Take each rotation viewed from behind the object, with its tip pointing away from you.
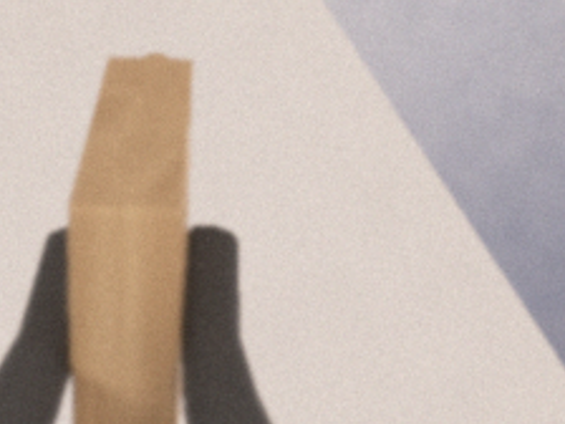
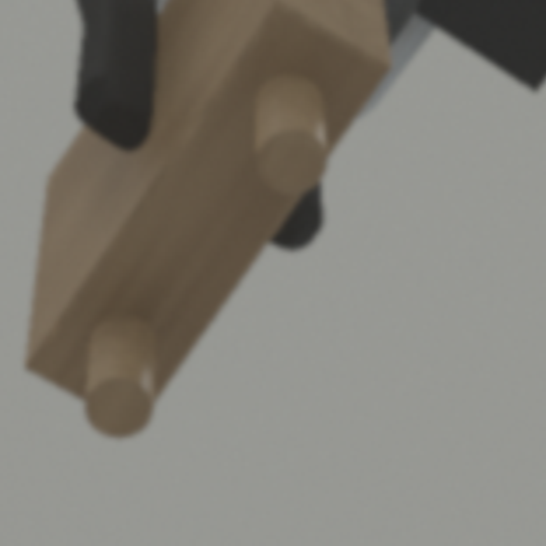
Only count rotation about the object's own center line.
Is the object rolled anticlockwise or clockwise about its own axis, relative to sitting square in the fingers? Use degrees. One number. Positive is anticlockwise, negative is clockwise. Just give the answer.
-2
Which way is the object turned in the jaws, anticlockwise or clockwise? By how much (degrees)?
clockwise, 2°
